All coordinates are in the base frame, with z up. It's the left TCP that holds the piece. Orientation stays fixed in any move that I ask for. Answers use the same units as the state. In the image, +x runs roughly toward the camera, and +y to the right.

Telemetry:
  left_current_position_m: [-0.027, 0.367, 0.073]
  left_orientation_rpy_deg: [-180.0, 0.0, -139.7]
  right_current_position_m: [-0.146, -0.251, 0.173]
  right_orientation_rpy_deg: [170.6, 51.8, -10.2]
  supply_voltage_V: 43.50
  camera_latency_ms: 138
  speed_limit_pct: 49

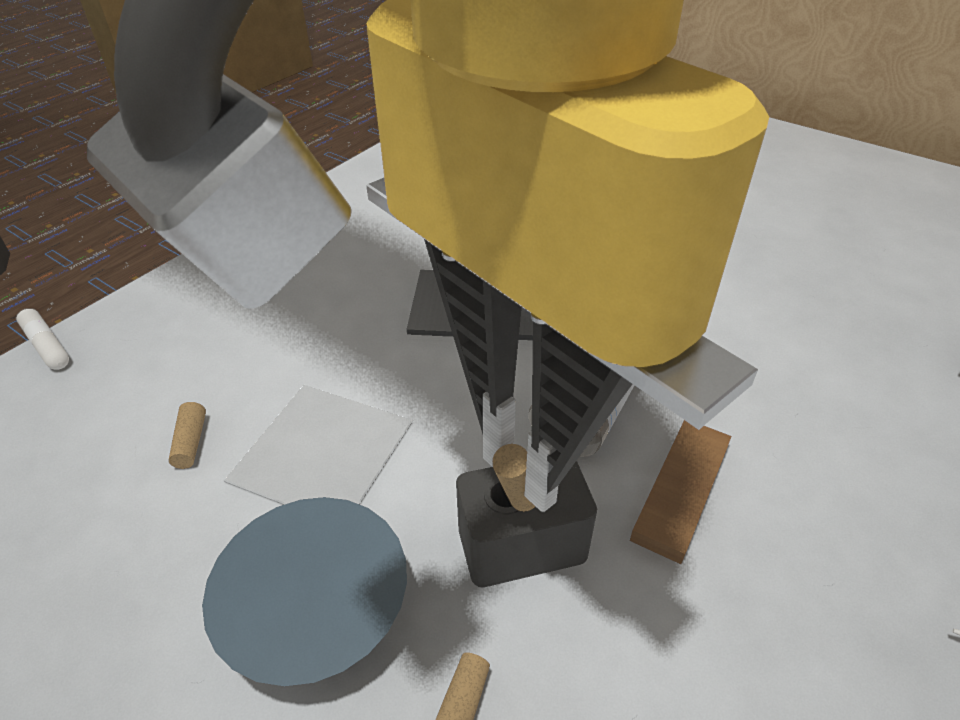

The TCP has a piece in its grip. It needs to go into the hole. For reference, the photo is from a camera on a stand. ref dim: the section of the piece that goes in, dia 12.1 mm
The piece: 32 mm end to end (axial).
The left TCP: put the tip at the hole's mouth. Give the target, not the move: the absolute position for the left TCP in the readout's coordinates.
[-0.034, 0.360, 0.065]
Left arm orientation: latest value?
[-180.0, 0.0, -139.7]
